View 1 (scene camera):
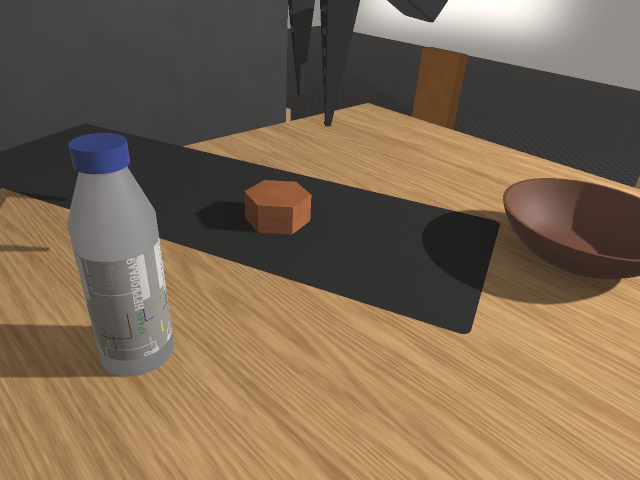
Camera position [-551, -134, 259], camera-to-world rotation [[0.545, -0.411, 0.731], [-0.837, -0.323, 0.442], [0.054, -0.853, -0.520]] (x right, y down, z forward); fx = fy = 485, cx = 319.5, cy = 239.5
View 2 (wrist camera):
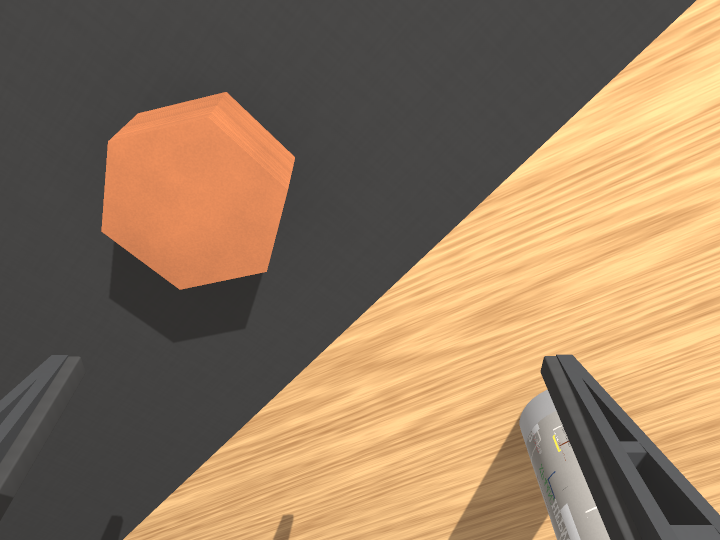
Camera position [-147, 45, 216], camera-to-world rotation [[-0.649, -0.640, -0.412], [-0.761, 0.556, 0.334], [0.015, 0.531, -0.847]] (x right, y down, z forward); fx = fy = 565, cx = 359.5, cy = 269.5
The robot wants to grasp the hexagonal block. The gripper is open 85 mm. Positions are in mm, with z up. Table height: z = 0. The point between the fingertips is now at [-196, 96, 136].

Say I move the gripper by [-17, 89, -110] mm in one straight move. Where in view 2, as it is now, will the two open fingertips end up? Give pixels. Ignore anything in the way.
[95, 317] and [300, 317]

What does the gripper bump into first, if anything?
Nothing

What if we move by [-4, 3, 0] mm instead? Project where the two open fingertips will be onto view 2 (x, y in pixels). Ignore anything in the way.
[93, 384] and [538, 383]

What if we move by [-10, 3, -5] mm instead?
[130, 383] and [548, 382]
